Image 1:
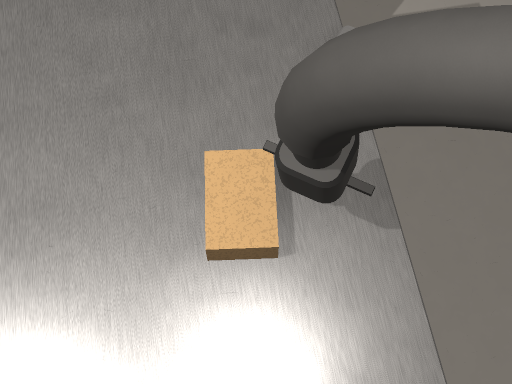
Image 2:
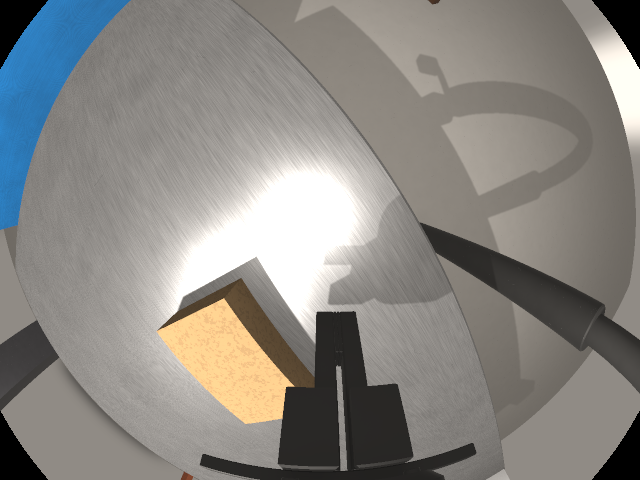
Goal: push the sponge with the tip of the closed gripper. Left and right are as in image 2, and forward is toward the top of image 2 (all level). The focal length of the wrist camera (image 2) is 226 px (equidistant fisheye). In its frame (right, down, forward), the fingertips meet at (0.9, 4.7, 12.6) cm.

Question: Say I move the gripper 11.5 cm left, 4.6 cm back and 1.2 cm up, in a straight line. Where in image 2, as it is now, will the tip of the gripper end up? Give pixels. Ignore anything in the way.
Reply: (177, 367)

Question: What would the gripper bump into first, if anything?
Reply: The sponge
